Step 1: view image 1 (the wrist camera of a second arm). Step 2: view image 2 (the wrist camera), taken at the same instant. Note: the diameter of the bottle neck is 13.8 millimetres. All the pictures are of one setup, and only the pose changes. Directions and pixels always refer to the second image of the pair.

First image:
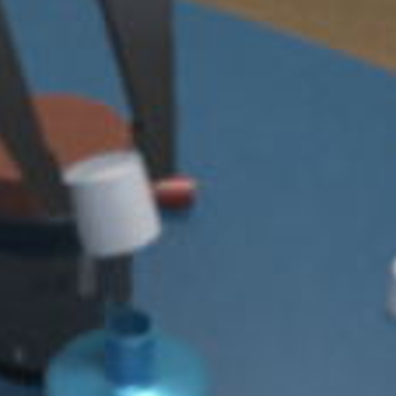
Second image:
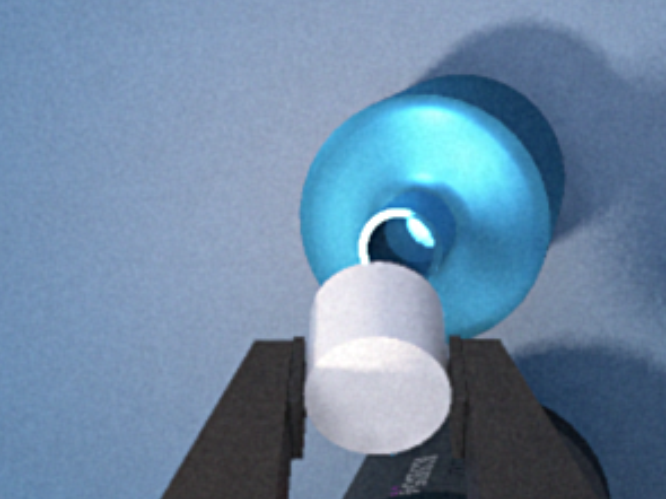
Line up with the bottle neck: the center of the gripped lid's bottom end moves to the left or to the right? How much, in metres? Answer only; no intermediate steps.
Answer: 0.0014 m left
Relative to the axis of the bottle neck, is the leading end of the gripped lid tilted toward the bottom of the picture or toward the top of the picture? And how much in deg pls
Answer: 17° up
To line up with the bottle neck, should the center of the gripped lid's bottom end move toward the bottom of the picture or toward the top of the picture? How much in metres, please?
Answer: 0.0046 m up
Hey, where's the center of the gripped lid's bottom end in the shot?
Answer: (376, 318)
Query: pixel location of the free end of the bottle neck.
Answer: (399, 250)
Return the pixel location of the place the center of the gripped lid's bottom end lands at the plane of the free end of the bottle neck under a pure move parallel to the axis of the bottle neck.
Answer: (407, 278)
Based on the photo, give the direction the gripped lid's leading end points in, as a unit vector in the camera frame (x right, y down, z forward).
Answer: [-0.01, -0.59, 0.81]

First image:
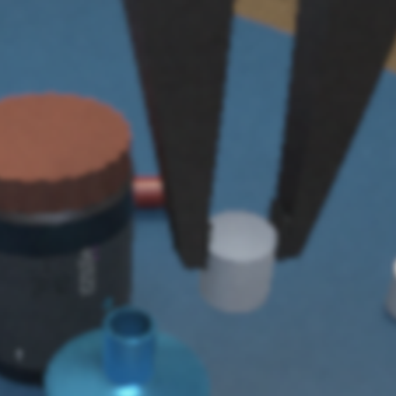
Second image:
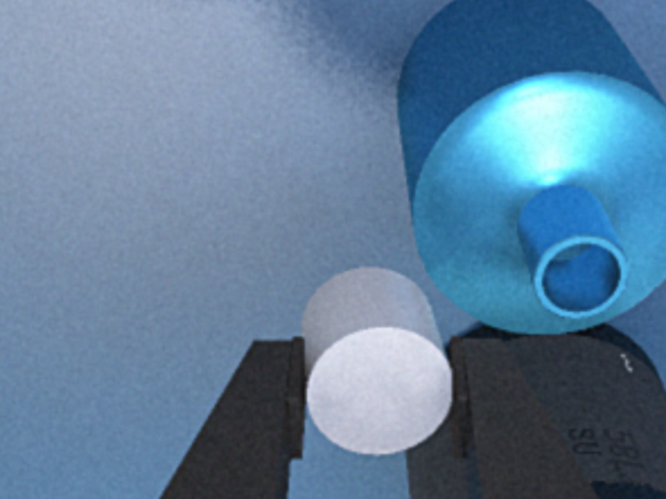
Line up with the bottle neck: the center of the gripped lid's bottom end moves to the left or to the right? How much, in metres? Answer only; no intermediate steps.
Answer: 0.0314 m right
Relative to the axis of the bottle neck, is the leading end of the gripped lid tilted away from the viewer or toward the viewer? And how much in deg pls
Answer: 3° away
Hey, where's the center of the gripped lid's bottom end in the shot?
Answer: (367, 327)
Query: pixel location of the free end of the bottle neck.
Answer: (581, 278)
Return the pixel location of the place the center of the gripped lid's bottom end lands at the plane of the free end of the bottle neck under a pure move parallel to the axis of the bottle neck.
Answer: (367, 322)
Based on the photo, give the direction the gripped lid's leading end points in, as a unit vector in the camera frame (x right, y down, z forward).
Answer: [-0.11, -0.49, 0.87]

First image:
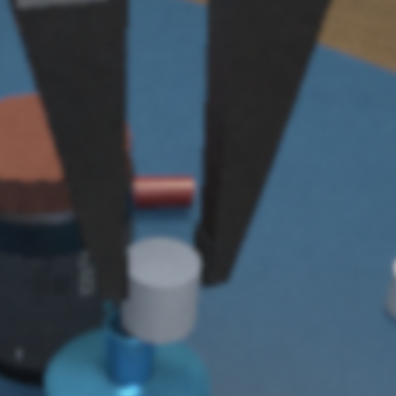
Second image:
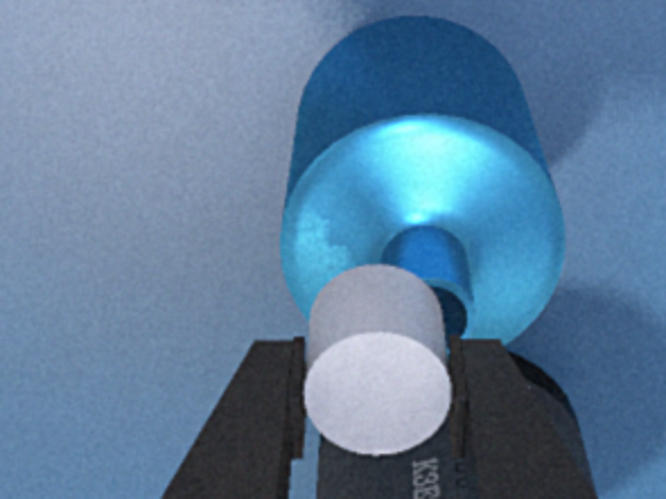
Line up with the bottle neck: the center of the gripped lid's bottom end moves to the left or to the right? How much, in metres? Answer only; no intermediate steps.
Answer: 0.0076 m right
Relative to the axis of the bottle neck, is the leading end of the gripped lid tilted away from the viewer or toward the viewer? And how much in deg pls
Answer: 1° away
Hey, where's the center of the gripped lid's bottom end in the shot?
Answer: (376, 322)
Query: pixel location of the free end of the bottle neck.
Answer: (428, 320)
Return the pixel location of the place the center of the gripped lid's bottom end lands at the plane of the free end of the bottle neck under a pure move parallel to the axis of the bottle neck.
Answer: (376, 321)
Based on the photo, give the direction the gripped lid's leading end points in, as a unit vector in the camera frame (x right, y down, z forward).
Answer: [-0.02, -0.54, 0.84]

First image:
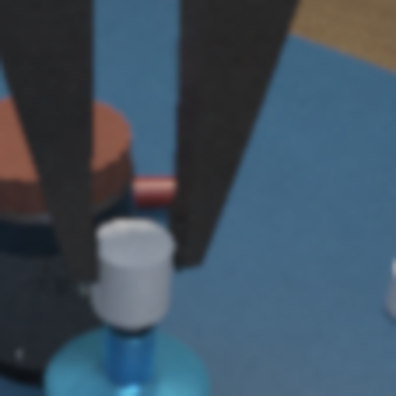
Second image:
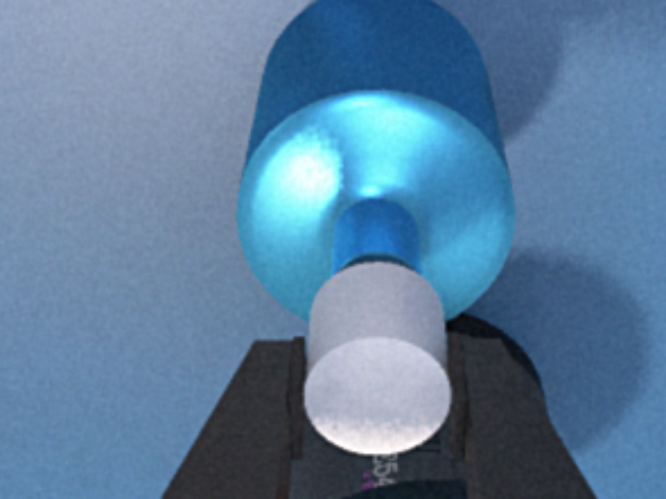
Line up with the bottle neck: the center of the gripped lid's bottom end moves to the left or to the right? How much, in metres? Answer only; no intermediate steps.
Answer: 0.0000 m
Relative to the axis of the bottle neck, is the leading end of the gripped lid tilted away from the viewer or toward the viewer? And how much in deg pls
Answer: 0°
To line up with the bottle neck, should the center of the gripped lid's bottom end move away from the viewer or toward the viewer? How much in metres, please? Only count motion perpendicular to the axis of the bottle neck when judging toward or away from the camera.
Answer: 0.0000 m
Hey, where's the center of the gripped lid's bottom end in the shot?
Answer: (376, 318)
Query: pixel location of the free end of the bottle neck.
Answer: (376, 292)
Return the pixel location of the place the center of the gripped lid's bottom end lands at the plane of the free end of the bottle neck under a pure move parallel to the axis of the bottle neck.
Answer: (376, 292)
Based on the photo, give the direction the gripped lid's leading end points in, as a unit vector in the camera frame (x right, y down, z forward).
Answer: [-0.01, -0.59, 0.81]

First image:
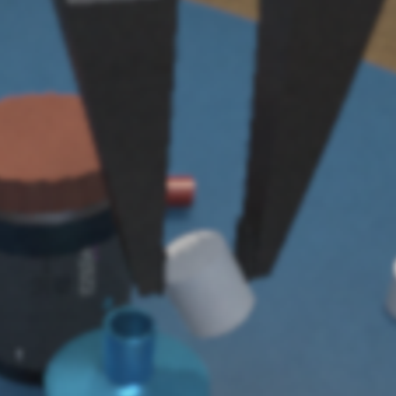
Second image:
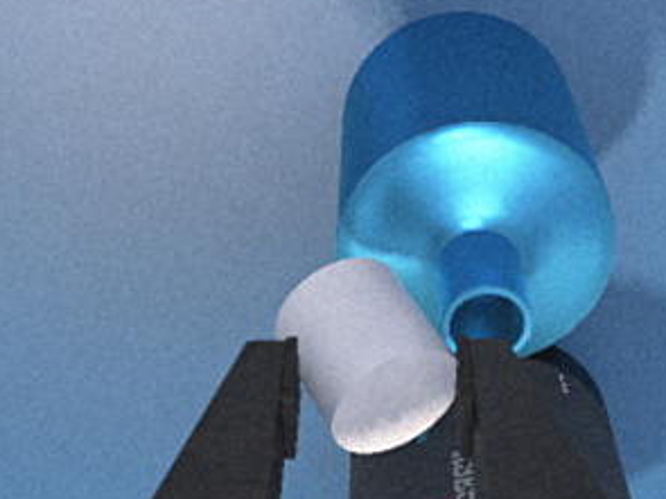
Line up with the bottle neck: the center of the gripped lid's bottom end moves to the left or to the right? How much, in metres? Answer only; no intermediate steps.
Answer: 0.0215 m right
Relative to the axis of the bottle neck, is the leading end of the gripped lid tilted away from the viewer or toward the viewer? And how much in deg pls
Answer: 16° toward
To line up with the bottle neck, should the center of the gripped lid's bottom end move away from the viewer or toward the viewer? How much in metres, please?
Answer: 0.0074 m away
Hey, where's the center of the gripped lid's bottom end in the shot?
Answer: (337, 309)
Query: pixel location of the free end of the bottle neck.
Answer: (487, 326)
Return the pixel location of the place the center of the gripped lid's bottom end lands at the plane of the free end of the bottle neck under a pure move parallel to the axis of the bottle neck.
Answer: (337, 291)
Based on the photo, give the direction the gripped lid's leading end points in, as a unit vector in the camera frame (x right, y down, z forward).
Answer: [-0.45, -0.69, 0.57]

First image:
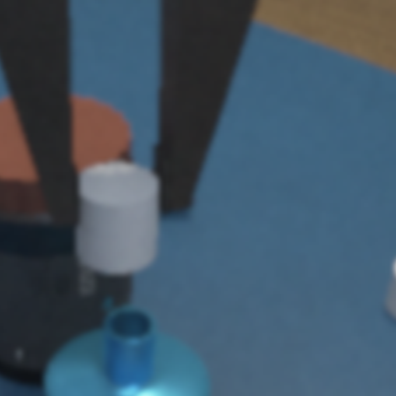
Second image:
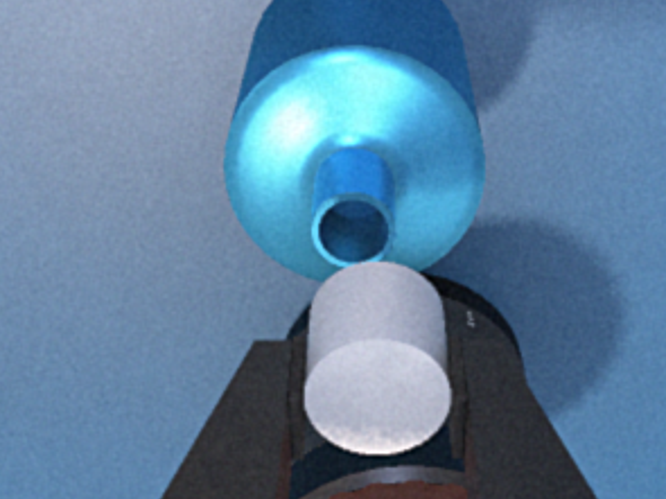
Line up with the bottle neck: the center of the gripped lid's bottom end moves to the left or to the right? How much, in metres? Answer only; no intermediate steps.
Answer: 0.0037 m left
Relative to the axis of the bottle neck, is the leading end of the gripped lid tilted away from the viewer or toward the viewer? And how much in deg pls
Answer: 2° toward
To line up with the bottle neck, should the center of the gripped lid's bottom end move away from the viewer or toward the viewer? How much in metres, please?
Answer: 0.0015 m toward
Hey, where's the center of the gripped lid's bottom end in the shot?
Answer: (376, 317)
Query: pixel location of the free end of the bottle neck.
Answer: (353, 232)
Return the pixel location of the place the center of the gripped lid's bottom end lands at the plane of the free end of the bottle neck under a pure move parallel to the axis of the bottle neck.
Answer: (376, 240)
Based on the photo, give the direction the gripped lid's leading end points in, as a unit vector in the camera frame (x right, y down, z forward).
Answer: [-0.01, -0.61, 0.80]
